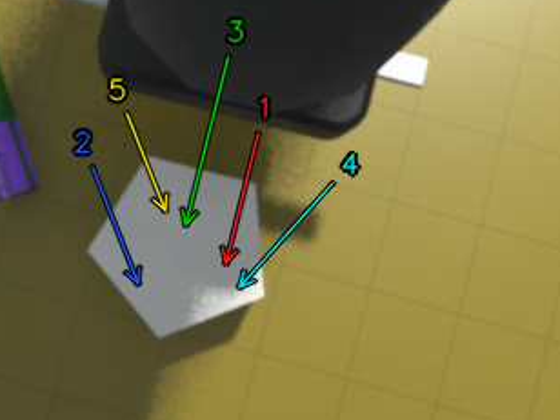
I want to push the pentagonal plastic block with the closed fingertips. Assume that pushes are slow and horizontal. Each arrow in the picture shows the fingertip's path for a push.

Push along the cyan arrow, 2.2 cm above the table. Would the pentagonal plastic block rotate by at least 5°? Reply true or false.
true
